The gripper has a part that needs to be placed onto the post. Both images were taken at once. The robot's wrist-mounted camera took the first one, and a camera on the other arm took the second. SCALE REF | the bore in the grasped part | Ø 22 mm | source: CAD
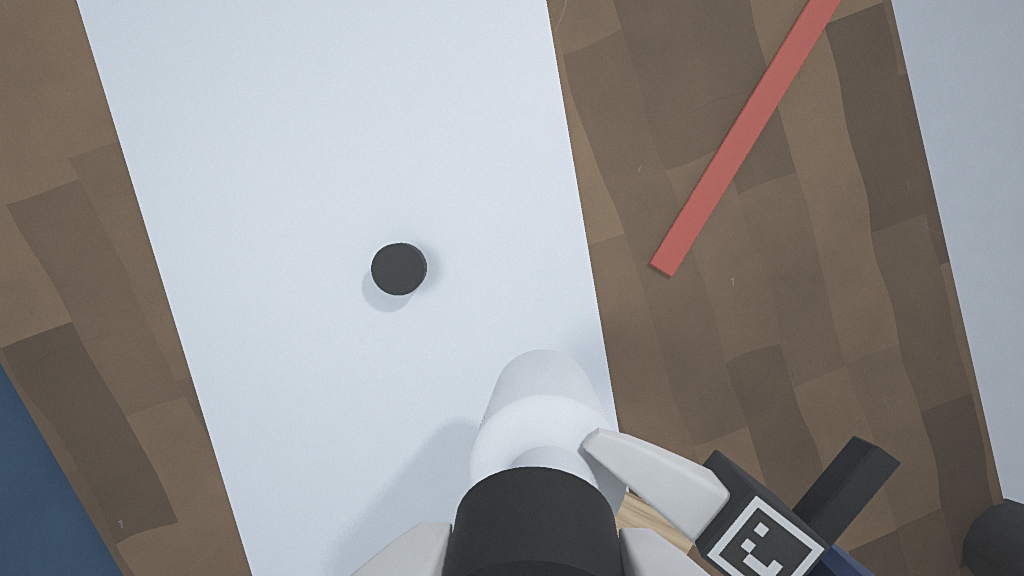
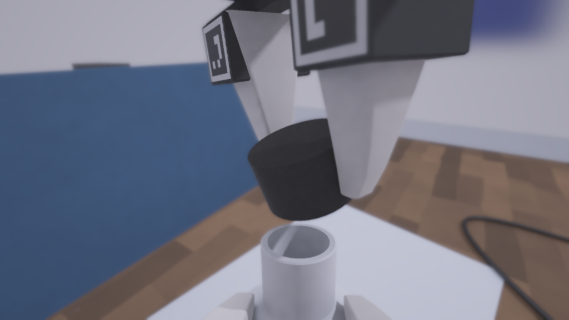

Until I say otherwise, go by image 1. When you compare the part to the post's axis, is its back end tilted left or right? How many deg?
1° left

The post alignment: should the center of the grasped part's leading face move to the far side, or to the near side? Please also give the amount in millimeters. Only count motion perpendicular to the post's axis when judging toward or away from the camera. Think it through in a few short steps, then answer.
Image 1: leading end at [534, 525], post at [550, 530]
Image 2: leading end at [312, 189], post at [298, 240]
Let g be the gap along the axis, d the offset away from image 1's camera, and s the offset to the right in image 1
s ≈ -2.8 mm
In image 1 it looks -0.7 mm out along the axis: 0.48 g + 0.88 d + 0.02 s = -0.7
In image 2 it looks 13.7 mm out along the axis: 0.86 g - 0.32 d - 0.39 s = 13.7
Solving: g = 12.0 mm, d = -7.3 mm
=> 7.3 mm to the far side

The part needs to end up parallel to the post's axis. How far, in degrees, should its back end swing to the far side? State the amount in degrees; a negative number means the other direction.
-22

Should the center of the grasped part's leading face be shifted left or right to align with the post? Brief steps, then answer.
Leading end at [534, 525], post at [550, 530]
Gap along the axis ≈ 12.0 mm
Pushed straight on, it lands at [534, 492]
Its miss has a component of 14.4 px left
Scale that way ≈ 5.22 px/mm
Offset = 14.4 / 5.22 = 2.8 mm
=> right
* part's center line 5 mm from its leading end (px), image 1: [534, 553]
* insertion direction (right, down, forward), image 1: [0.05, -0.03, 1.00]
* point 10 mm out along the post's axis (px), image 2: [298, 205]
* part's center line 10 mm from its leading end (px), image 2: [302, 159]
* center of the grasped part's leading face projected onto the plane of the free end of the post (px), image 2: [312, 228]

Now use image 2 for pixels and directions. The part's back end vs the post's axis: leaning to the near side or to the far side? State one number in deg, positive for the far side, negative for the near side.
-14
